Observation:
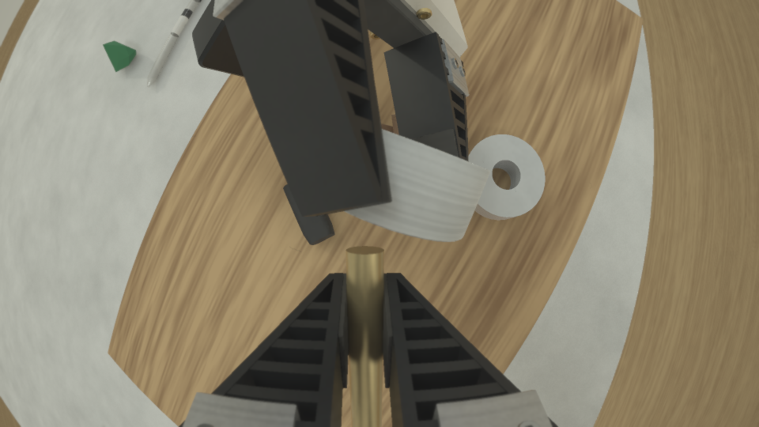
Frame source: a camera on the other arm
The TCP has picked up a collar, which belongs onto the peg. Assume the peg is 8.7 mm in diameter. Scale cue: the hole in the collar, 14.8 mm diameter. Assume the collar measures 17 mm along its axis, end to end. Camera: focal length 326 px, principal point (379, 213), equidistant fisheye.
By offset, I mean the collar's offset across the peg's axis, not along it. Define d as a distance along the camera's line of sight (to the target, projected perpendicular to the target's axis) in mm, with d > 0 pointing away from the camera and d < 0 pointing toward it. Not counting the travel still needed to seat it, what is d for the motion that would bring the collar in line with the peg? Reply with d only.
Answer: -8.5
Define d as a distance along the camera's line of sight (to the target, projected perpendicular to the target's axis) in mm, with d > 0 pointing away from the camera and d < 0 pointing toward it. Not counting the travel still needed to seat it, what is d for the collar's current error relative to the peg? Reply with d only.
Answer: 8.5
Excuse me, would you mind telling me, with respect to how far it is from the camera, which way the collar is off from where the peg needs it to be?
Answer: Too far from the camera
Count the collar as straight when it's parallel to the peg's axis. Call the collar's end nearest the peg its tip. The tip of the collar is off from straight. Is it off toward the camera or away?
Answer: away
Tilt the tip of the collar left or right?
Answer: Right
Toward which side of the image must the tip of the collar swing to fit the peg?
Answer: Right
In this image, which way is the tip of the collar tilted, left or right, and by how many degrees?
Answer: Left, 19 degrees
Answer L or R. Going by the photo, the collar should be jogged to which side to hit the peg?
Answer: L
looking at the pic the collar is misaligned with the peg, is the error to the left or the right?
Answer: to the right
